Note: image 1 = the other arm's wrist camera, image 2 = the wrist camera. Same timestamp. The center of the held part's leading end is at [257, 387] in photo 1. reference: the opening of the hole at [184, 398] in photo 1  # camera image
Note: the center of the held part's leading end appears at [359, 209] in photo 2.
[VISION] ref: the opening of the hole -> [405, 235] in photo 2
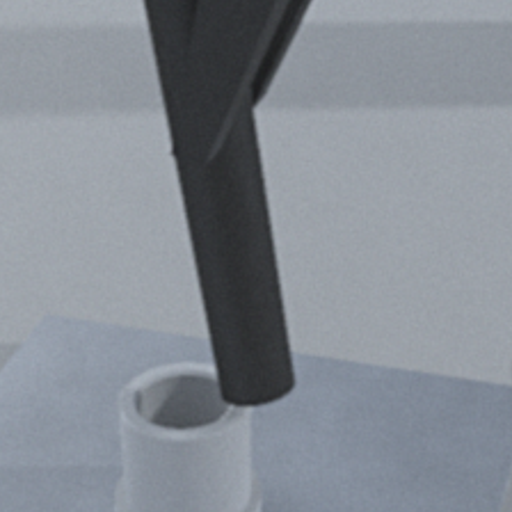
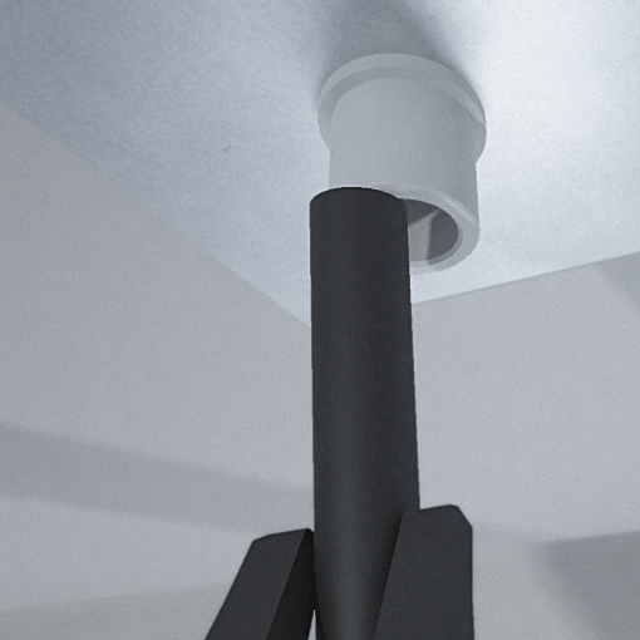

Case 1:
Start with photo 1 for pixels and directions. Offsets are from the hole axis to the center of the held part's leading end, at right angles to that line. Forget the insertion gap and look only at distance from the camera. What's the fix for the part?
Move it away from the camera.

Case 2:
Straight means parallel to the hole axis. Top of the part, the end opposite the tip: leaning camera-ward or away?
Away

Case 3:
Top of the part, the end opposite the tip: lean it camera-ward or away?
Camera-ward

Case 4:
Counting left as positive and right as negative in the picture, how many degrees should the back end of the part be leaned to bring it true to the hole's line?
-9.3°

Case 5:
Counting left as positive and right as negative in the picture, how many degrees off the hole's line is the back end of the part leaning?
9.3°
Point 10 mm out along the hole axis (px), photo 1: [182, 346]
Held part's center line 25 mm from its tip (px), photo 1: [231, 238]
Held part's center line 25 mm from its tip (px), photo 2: [364, 396]
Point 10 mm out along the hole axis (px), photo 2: [405, 292]
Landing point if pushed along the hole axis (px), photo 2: [360, 181]
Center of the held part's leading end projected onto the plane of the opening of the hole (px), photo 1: [257, 411]

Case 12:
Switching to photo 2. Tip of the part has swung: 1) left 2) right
1

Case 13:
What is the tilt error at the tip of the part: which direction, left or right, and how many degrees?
Left, 2.5°

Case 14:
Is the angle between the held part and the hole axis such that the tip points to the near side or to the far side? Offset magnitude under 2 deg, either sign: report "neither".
Near side

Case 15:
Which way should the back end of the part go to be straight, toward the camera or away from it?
Toward the camera, by 11.3°.
